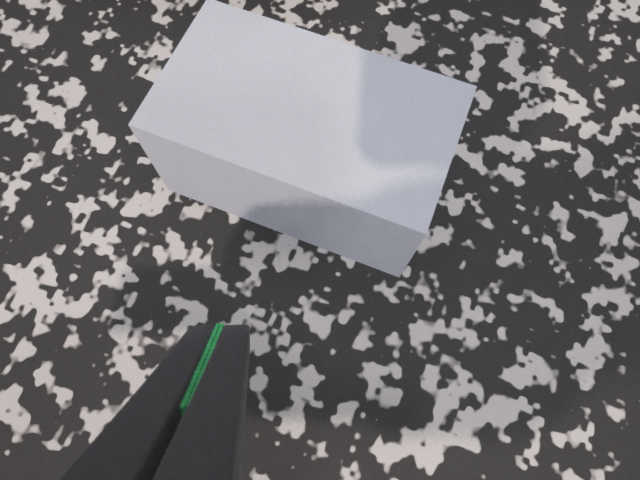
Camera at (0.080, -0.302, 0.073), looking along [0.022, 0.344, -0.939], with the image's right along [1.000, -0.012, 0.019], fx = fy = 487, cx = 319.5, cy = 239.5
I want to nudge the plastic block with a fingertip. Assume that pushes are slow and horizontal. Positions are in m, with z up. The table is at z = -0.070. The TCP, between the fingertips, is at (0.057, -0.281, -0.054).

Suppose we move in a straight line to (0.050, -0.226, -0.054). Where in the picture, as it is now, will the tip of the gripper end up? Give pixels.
(208, 147)

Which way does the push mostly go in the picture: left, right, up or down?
up

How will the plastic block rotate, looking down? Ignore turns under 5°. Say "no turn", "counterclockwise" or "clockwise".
clockwise
